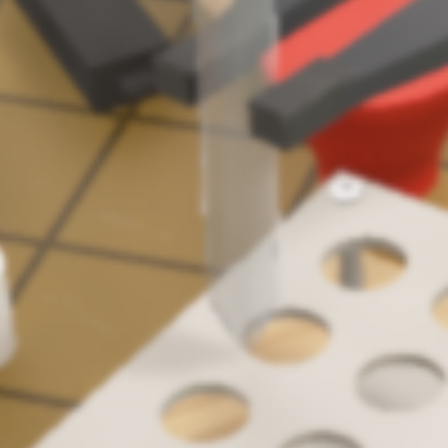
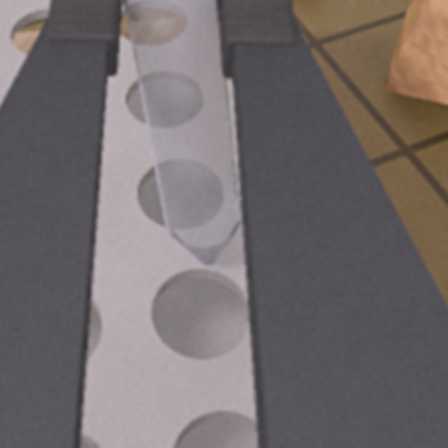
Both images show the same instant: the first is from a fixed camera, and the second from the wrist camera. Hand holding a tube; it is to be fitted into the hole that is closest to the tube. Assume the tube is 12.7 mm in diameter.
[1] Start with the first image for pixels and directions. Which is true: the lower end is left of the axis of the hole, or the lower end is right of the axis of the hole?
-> Left
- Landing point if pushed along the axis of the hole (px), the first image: (247, 355)
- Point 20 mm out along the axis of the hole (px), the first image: (279, 249)
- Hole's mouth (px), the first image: (286, 336)

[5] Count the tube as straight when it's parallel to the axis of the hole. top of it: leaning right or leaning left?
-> right
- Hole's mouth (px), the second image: (200, 312)
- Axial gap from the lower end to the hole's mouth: 2.9 mm
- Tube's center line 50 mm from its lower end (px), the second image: (177, 37)
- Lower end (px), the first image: (246, 343)
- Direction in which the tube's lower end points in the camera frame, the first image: [0.04, 0.69, 0.73]
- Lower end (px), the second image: (208, 257)

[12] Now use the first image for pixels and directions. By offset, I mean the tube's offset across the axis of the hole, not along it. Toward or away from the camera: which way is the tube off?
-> Toward the camera

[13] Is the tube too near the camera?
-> Yes
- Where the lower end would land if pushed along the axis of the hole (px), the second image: (208, 267)

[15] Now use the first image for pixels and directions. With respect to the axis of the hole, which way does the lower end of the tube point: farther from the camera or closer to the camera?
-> Farther

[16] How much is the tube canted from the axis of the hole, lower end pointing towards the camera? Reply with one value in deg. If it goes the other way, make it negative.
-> -5
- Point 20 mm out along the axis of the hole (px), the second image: (200, 239)

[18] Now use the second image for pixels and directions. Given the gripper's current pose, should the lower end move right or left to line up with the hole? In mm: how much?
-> Left, 1.4 mm
